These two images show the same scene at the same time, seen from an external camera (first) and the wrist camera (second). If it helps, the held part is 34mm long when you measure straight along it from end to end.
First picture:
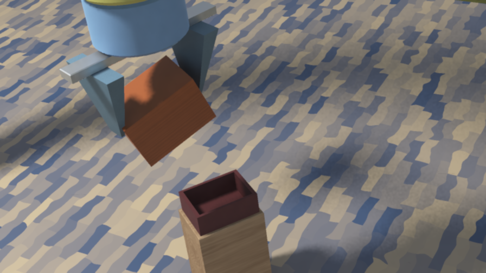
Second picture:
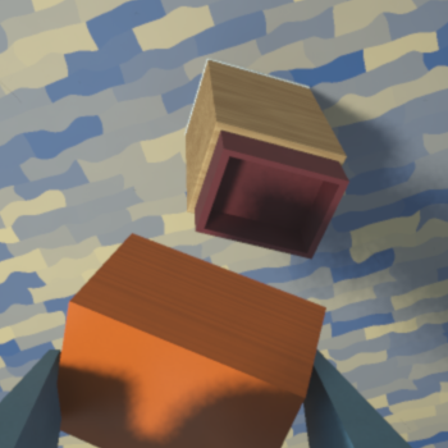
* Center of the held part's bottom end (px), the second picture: [207, 328]
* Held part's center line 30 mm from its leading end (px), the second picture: [169, 402]
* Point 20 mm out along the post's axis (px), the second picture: [277, 236]
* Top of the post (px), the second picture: [270, 207]
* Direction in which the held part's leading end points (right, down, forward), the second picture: [0.32, -0.47, 0.82]
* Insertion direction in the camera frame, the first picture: [0.11, 0.82, 0.57]
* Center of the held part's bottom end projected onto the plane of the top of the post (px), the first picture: [187, 209]
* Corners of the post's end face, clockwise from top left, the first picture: [178, 191], [236, 169], [257, 193], [197, 218]
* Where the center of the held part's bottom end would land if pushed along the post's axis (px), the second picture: [200, 202]

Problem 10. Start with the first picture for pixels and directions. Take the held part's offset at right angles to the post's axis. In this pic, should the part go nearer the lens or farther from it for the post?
Farther

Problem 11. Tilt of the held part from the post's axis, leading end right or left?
Right
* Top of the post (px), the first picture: [217, 192]
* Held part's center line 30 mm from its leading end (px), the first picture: [148, 95]

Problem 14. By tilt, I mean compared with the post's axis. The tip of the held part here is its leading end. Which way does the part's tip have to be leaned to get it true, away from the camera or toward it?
Toward

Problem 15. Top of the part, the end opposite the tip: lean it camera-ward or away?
Away
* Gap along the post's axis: 69 mm

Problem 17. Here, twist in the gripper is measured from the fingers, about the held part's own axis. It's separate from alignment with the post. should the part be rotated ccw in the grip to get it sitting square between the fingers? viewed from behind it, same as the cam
yes
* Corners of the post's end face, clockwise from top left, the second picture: [223, 148], [349, 181], [311, 259], [195, 231]
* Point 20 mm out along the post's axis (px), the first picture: [213, 170]
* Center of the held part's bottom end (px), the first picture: [171, 127]

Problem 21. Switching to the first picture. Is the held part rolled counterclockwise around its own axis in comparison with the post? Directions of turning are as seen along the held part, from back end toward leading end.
Yes

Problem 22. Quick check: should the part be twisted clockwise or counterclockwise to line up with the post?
clockwise

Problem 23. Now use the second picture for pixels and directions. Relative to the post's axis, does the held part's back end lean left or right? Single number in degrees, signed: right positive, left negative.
-18

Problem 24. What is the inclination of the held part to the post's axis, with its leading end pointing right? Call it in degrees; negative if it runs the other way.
+18
